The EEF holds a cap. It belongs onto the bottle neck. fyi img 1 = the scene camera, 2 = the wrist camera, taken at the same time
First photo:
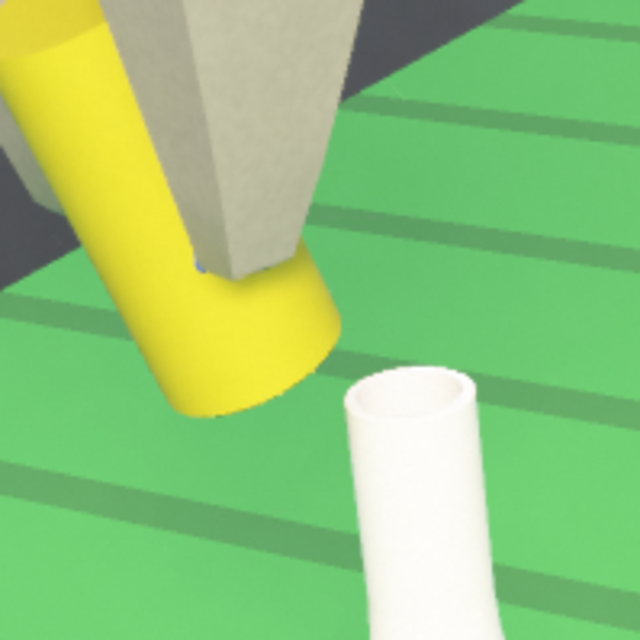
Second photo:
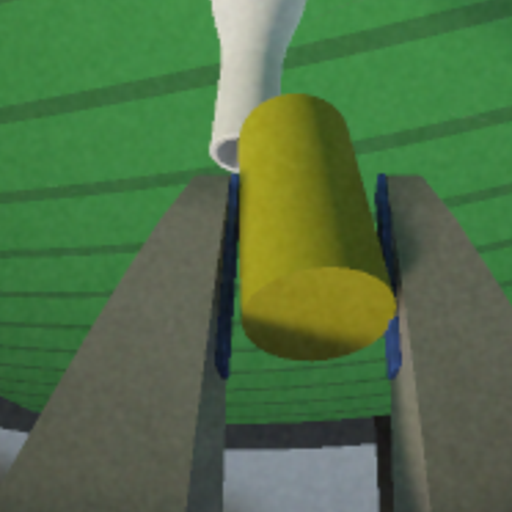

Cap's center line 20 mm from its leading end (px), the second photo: (307, 239)
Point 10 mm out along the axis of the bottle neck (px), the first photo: (396, 271)
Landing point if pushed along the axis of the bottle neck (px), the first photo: (260, 403)
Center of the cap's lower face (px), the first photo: (254, 360)
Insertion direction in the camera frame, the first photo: [0.08, 0.84, 0.54]
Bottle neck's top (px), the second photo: (244, 154)
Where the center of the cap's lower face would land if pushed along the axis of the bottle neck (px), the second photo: (294, 119)
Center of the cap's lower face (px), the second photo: (293, 139)
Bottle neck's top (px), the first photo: (409, 392)
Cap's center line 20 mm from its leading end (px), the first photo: (140, 139)
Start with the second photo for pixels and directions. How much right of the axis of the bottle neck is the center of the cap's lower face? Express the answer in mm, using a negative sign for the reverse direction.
7.0
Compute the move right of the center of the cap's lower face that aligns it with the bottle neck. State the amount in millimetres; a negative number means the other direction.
-7.0
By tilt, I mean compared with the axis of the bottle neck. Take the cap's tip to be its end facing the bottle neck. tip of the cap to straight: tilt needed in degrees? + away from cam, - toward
-18.0°
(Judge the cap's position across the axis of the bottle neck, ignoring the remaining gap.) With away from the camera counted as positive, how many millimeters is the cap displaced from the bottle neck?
-9.4 mm
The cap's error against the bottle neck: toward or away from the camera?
Toward
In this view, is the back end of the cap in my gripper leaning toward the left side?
No
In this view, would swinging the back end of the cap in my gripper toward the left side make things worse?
No
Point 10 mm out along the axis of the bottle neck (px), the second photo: (239, 210)
